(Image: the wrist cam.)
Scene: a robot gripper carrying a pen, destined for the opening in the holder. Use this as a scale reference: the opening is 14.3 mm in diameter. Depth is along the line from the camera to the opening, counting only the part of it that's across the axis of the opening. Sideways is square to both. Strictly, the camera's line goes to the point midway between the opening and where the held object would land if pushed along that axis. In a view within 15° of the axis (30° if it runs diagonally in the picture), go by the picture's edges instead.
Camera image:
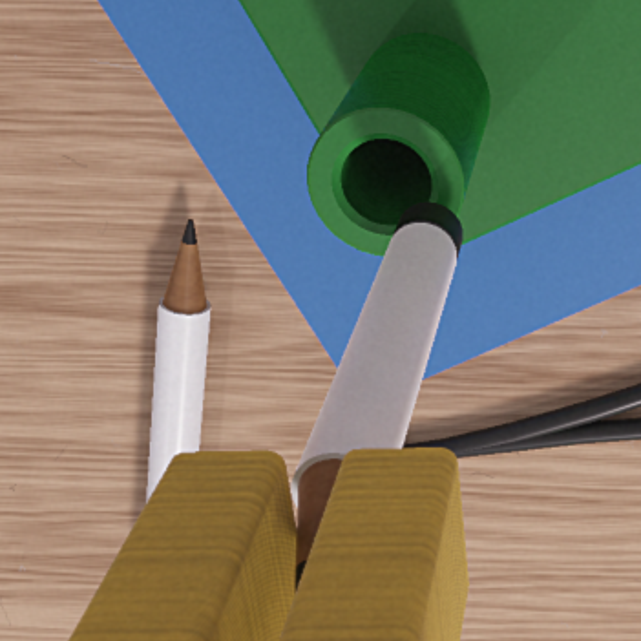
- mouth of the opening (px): [385, 185]
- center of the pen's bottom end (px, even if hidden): [431, 230]
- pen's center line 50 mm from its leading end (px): [376, 386]
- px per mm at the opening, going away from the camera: 6.0
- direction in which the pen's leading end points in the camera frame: [0.00, -0.50, 0.87]
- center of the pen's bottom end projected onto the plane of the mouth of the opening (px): [433, 222]

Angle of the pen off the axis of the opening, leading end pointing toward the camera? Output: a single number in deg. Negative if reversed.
+1

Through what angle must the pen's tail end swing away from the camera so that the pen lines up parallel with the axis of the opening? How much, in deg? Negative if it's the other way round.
-1

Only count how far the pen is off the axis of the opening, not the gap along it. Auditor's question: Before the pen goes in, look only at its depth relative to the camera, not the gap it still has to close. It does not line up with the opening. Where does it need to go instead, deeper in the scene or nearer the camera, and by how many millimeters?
Nearer the camera, 3 mm
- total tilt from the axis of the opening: 1°
